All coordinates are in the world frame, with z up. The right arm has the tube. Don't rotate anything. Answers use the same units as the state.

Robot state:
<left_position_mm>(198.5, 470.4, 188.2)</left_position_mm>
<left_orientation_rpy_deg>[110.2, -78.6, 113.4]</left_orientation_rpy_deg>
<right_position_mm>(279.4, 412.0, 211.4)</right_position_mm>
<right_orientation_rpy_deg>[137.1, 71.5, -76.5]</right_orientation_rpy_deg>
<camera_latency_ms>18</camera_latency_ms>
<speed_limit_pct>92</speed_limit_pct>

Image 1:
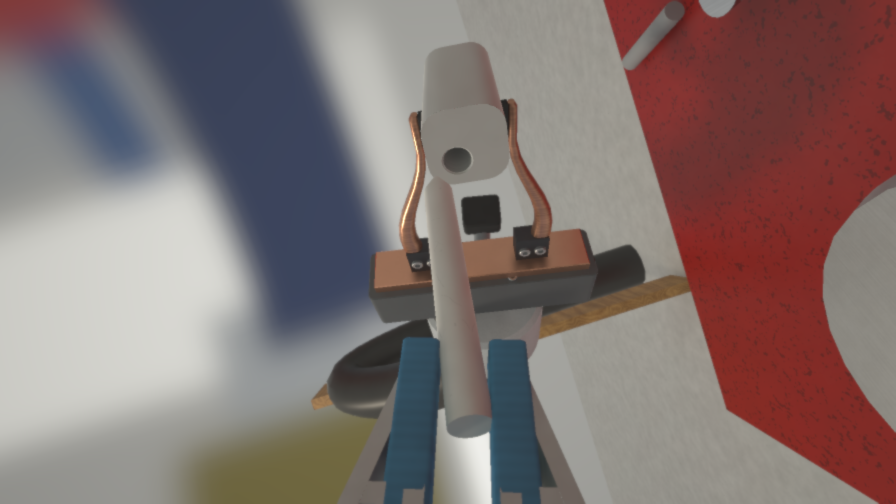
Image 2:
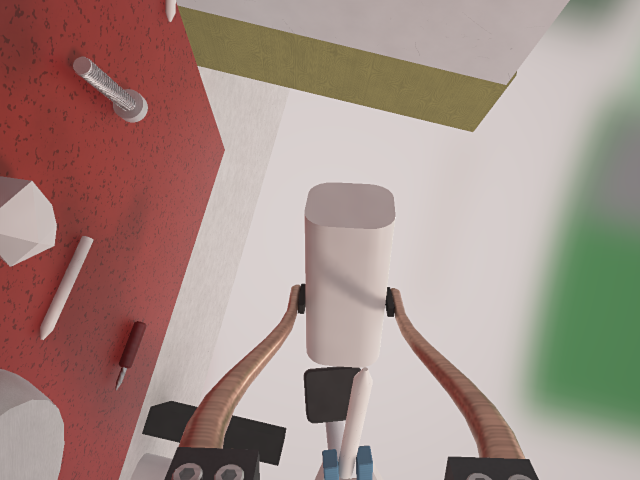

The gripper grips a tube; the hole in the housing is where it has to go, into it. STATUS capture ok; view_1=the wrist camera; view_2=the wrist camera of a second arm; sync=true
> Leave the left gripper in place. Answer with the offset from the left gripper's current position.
(0.0, 0.0, 0.0)
